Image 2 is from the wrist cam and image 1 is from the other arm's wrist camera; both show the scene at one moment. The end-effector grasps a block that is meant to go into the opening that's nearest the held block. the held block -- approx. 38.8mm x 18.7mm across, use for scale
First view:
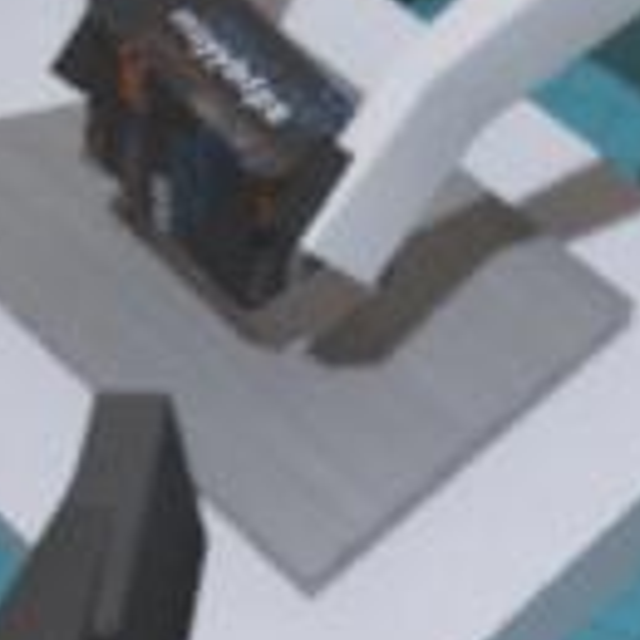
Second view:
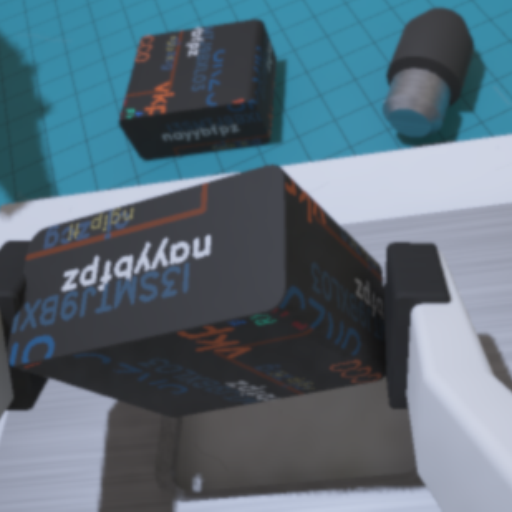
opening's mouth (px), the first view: [252, 236]
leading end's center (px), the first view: [209, 198]
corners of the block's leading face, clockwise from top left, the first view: [78, 142], [176, 87], [340, 255], [245, 318]
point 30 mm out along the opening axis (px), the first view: [219, 108]
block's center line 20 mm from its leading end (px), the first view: [218, 118]
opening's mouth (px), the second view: [293, 407]
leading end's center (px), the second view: [271, 338]
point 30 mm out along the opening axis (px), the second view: [240, 327]
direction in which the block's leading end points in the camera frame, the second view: [0.38, 0.51, 0.77]
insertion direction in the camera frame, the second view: [0.18, 0.66, 0.73]
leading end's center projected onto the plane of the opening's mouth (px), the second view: [293, 374]
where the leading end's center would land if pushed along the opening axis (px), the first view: [226, 256]
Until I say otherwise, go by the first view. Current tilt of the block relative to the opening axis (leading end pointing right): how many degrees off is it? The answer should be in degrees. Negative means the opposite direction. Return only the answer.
-13
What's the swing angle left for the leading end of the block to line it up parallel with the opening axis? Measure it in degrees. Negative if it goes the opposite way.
-13
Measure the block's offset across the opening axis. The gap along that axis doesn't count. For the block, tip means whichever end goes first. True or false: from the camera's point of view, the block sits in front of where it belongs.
True
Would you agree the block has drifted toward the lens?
Yes
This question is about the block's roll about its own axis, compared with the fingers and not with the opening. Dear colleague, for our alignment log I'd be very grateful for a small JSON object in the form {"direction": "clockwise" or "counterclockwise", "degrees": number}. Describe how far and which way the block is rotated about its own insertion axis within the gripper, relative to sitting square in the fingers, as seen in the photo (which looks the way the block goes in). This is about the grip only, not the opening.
{"direction": "counterclockwise", "degrees": 4}
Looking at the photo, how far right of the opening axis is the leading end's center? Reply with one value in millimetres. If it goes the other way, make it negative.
-4.8
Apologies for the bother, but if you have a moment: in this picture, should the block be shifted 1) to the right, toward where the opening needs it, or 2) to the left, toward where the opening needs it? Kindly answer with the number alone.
1
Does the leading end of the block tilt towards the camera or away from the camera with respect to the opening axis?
away
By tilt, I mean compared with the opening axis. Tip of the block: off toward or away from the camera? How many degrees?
Away, 7°
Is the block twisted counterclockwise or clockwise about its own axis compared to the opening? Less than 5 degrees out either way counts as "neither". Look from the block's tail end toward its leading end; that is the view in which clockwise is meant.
neither
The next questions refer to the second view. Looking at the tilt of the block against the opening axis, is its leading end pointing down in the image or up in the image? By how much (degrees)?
8 degrees up
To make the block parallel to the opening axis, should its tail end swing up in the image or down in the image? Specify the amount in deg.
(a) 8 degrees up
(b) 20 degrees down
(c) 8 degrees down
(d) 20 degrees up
a
